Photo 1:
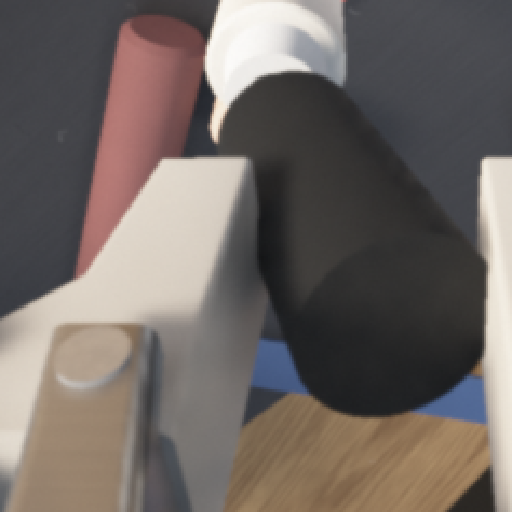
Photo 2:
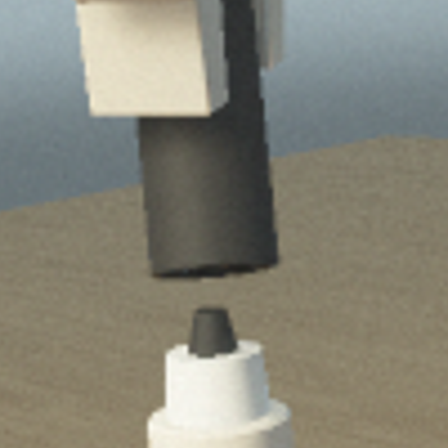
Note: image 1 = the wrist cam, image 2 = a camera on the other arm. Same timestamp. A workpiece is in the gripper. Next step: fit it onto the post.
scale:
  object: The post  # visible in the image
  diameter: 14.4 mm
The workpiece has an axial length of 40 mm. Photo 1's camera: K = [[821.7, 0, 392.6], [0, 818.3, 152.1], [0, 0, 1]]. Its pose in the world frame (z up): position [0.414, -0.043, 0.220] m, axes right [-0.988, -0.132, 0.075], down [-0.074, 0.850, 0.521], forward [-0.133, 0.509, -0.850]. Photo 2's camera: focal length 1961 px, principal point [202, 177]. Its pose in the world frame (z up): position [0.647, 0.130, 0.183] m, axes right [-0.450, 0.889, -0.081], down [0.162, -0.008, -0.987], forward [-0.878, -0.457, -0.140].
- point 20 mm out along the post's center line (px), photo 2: [198, 163]
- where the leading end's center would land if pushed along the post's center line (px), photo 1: [291, 119]
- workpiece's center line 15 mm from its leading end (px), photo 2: [204, 164]
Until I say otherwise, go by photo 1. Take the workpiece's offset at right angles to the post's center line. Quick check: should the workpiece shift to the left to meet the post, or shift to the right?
It should shift to the left.
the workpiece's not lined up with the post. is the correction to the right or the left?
to the left
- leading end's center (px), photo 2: [215, 272]
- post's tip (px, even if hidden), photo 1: [271, 118]
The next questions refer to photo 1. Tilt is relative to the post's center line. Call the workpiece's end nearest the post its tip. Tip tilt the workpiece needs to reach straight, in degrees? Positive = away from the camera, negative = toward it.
-8°
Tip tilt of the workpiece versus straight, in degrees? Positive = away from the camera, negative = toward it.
+8°
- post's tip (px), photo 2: [210, 309]
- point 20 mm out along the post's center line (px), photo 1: [261, 210]
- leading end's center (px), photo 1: [290, 138]
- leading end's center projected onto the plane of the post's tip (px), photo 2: [218, 305]
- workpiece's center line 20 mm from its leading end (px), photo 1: [333, 213]
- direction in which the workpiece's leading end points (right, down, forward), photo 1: [-0.33, -0.40, 0.86]
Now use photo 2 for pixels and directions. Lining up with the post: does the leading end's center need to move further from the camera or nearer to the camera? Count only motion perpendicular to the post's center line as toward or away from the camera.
nearer
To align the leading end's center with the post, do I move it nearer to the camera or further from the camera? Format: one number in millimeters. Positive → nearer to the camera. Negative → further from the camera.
2.3
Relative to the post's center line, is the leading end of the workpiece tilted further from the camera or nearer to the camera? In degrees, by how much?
nearer, 16 degrees
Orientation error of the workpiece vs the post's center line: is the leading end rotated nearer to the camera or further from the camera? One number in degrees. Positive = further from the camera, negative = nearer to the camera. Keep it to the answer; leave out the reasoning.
-16
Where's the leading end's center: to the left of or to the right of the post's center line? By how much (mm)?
right, 1.1 mm
